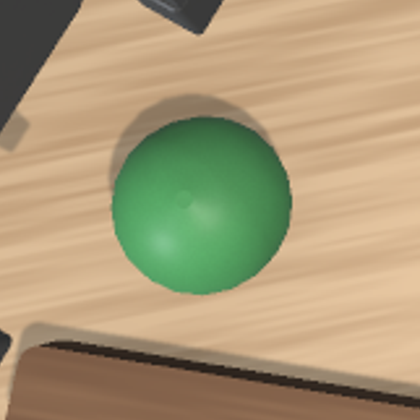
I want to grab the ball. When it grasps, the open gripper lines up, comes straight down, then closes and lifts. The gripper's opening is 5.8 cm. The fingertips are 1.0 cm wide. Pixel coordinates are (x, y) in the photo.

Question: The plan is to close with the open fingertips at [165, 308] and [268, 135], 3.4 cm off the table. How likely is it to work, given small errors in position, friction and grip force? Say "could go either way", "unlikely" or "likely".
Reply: could go either way
